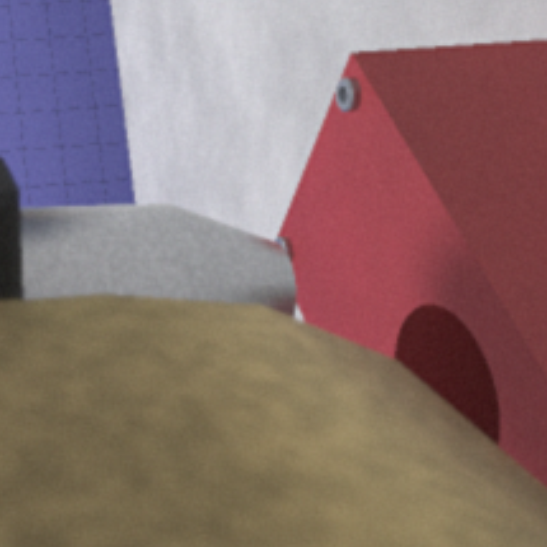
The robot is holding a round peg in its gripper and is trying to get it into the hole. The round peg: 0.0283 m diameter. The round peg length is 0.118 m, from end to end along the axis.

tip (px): (275, 288)
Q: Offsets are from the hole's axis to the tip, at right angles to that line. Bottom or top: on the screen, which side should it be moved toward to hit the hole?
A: bottom
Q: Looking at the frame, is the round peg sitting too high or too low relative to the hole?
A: Too high
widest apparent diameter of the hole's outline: 185 px
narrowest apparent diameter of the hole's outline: 97 px
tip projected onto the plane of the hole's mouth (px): (431, 276)
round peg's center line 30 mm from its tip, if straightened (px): (91, 303)
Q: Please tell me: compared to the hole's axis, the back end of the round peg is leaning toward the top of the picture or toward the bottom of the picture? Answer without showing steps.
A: up
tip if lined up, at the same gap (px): (285, 406)
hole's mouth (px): (442, 392)
